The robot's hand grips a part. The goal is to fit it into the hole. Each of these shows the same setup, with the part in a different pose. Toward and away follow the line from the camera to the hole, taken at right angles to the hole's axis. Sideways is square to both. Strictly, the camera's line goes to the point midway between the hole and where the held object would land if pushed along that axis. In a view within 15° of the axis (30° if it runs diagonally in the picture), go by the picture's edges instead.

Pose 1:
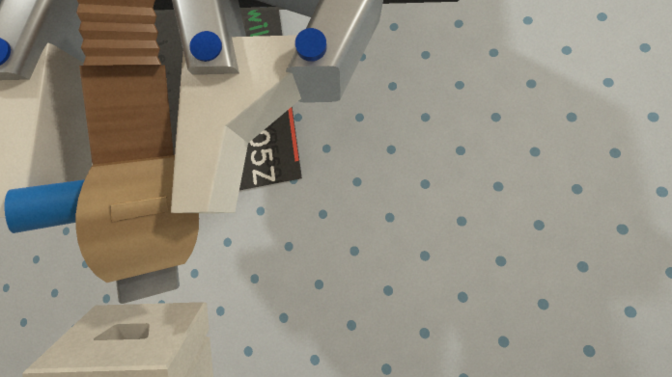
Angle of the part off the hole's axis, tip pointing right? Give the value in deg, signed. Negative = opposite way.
0.0
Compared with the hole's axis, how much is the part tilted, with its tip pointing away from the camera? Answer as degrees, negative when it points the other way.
0.0
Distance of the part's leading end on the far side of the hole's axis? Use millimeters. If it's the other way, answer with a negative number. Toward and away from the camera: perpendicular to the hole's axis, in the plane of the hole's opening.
-4
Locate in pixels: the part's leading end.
[149, 290]

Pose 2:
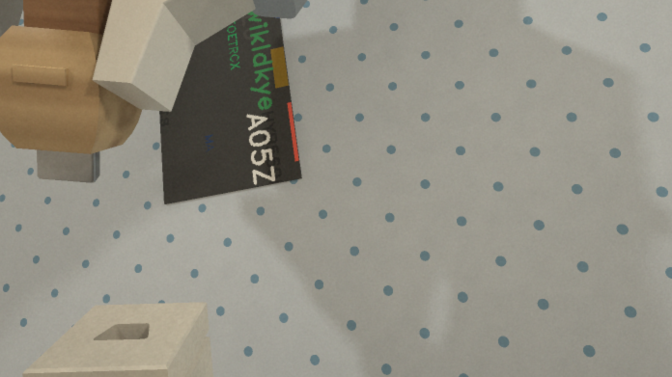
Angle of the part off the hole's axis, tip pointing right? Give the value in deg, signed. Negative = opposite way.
-5.5
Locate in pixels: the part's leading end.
[73, 177]

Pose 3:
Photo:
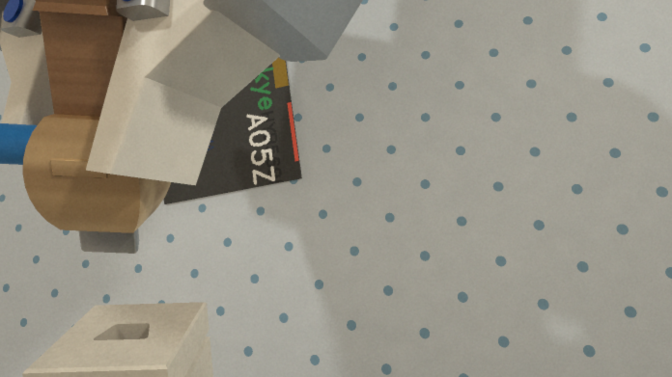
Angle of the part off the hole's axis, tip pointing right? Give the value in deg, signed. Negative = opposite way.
-0.7
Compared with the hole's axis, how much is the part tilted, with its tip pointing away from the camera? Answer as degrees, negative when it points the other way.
8.8
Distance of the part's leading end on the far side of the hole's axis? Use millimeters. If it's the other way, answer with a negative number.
0
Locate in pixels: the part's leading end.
[115, 246]

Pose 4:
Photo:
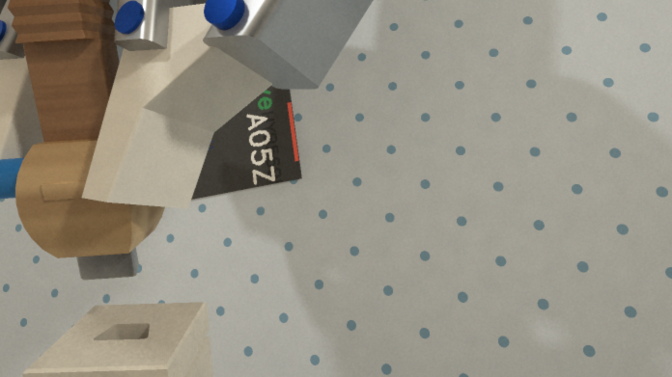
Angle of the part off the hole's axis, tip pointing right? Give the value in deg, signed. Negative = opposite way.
2.8
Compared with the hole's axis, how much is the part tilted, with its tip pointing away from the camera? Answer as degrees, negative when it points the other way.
0.2
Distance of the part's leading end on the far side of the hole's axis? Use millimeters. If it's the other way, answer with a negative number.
-1
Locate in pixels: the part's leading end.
[115, 272]

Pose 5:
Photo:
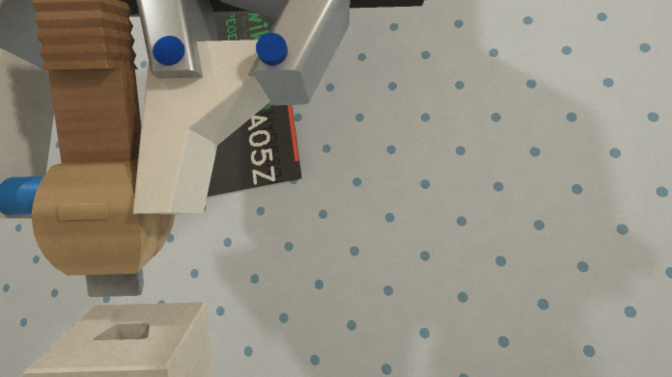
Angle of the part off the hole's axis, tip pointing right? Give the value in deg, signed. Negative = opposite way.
0.0
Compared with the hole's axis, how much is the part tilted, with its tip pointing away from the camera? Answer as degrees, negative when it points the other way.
0.0
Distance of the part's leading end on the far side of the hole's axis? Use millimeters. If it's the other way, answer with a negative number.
0
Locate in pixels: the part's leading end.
[120, 290]

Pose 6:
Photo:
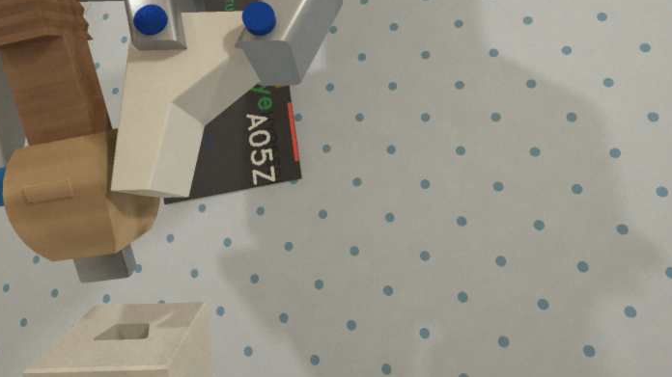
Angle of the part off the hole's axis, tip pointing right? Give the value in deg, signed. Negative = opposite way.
7.7
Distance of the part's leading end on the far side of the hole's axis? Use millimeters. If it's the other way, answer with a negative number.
-3
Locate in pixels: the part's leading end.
[113, 274]

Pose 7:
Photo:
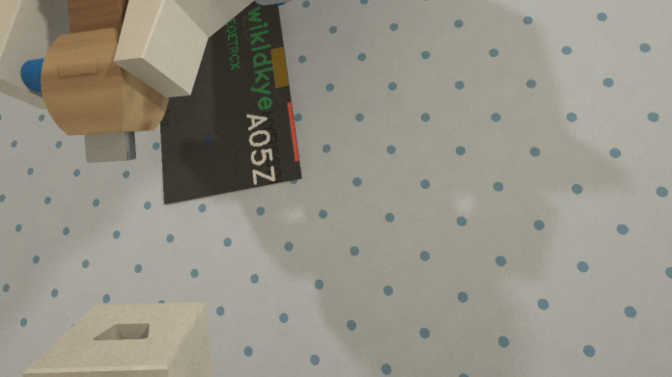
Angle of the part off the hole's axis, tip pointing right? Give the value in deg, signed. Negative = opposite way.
-2.1
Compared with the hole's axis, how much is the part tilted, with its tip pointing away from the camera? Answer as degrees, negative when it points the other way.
-7.8
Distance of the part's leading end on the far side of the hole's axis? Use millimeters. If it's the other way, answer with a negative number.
9
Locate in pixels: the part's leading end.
[115, 160]

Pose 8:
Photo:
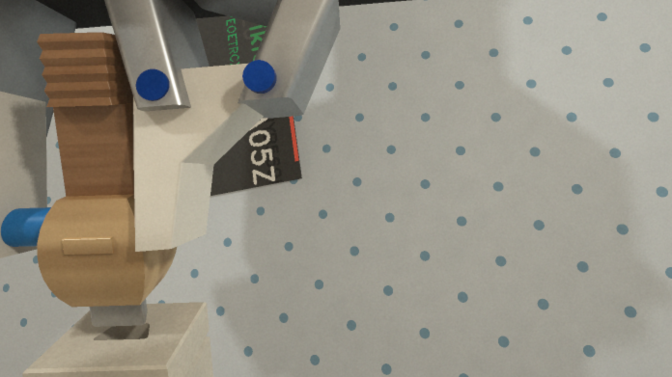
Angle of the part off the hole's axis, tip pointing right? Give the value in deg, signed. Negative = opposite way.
0.0
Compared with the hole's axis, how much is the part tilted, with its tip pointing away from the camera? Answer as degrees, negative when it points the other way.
0.0
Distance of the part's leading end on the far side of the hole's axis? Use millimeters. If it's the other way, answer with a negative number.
0
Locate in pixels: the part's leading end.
[124, 318]
